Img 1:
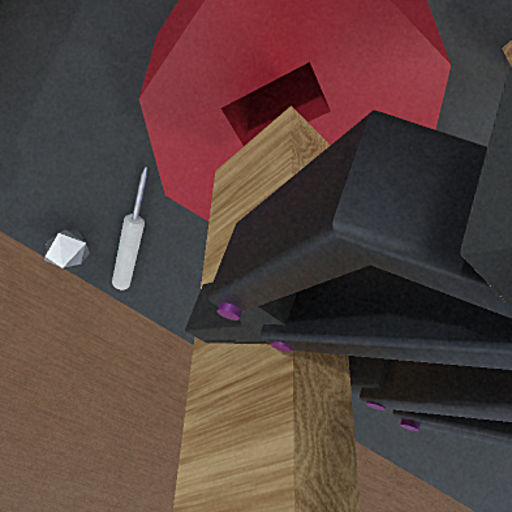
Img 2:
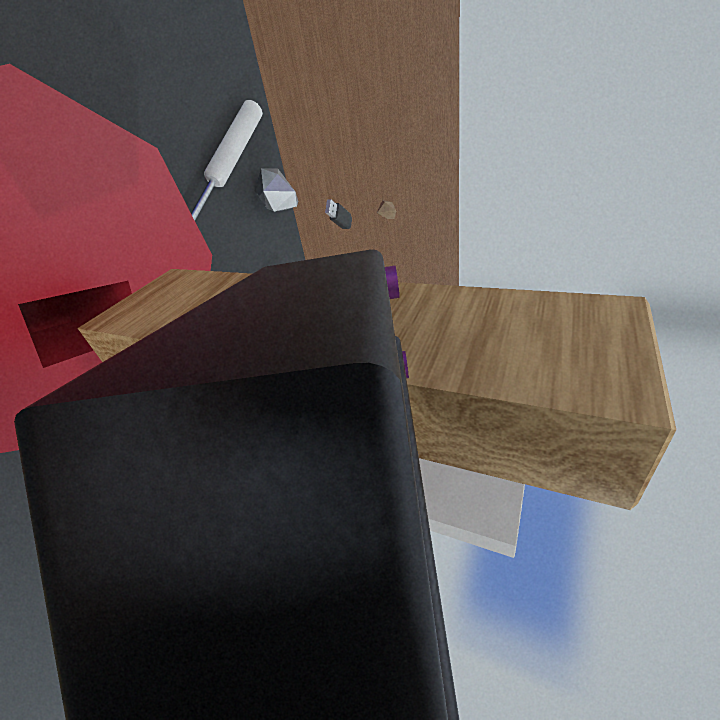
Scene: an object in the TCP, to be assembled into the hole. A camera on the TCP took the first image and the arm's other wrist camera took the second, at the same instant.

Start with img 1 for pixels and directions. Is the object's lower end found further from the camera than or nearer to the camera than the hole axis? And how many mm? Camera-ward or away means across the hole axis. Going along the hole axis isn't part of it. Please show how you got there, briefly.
Img 1: tip at (271, 157), hole at (275, 109)
Img 2: tip at (144, 323), hole at (89, 320)
Let g be the gap along the axis, d the offset away from img 1's camera, and s the offset to the right in img 1
s ≈ -1.3 mm
In img 1 it looks 15.4 mm out along the axis: 0.52 g + 0.85 d = 15.4
In img 2 it looks -1.9 mm across the axis (down is positive): -1.0 d + 0.01 s = -1.9
Solving: g = 26.5 mm, d = 1.9 mm
Final answer: Further, 1.9 mm

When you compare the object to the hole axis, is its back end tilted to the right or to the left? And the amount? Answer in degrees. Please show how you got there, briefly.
Tip at (271, 157)
50 mm back along its center line: (268, 261)
If it were straight, that would be at (270, 261)
The difference has a component of 1.7 px to the left
At about 3.36 px/mm, that's 1.7 / 3.36 = 0.5 mm
Its back end leans asin(0.5 / 50) = 1° that way, so its tip points to the right
Final answer: Left, 1°

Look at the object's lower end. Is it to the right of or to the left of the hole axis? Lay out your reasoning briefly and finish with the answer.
Tip at (271, 157), hole at (275, 109)
Gap along the axis ≈ 26.6 mm
Pushed straight in, it lands at (271, 114)
Its miss has a component of 3.4 px to the left
Scale that way ≈ 2.64 px/mm
Offset = 3.4 / 2.64 = 1.3 mm
Final answer: Left

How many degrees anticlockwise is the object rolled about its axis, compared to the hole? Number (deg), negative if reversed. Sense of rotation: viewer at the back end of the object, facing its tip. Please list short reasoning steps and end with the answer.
Across its tip, its midline runs from (237, 184) to (309, 126)
Matched to the hole, that would run from (229, 175) to (317, 137)
So it's rolled about 17° anticlockwise
Final answer: 17
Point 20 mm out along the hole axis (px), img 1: (275, 141)
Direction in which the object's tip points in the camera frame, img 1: [0.09, -0.82, 0.56]
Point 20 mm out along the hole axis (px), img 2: (126, 326)
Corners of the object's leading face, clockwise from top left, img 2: (80, 328), (168, 272), (192, 319), (117, 379)
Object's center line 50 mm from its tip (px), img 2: (268, 341)
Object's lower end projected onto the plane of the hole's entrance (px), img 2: (93, 316)
